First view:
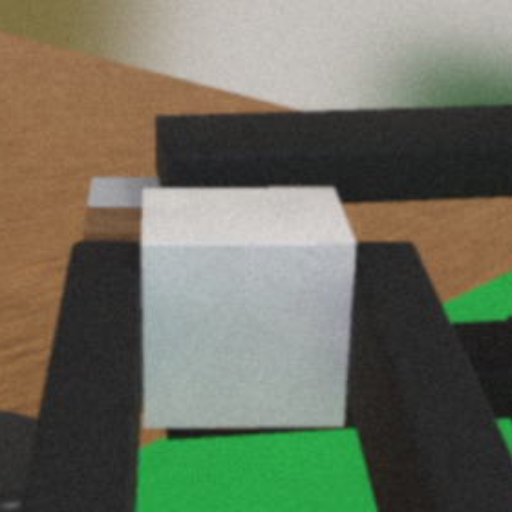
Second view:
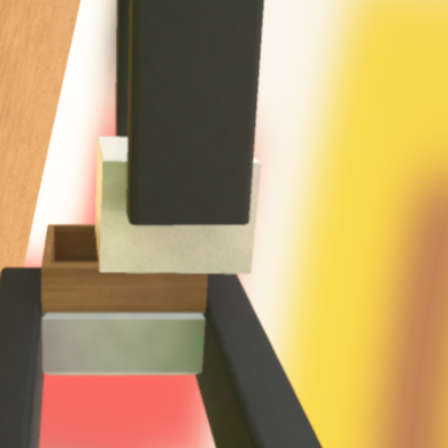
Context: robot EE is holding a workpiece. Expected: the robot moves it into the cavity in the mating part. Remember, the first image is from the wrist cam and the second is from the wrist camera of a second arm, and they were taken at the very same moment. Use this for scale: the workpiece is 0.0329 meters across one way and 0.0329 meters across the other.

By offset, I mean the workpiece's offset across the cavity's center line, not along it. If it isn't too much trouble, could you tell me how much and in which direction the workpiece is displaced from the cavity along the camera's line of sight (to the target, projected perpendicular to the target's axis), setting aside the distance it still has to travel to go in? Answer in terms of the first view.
9.9 mm toward the camera

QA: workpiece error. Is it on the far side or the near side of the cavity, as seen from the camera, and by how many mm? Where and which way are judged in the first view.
Near side, 9.9 mm
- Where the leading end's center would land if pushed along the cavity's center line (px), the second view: [166, 252]
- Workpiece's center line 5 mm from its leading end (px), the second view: [167, 230]

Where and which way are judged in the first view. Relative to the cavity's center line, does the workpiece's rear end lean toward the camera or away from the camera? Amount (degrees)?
Toward, 1 degree
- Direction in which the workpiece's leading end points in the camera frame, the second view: [-0.01, 0.95, 0.31]
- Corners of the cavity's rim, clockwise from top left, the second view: [54, 225], [177, 225], [198, 263], [50, 263]
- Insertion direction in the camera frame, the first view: [-0.02, -0.40, 0.92]
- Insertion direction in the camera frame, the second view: [0.00, 0.95, 0.31]
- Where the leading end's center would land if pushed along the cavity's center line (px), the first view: [236, 273]
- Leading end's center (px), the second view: [166, 250]
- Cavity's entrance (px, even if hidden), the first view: [189, 325]

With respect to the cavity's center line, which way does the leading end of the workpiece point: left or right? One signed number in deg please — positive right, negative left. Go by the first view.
-1

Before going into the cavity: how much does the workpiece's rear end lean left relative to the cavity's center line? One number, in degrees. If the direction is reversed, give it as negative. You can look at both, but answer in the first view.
-1
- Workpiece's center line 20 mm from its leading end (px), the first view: [244, 326]
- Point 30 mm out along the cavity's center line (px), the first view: [193, 415]
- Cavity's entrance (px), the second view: [119, 243]
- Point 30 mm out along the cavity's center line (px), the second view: [122, 121]
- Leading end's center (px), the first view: [236, 274]
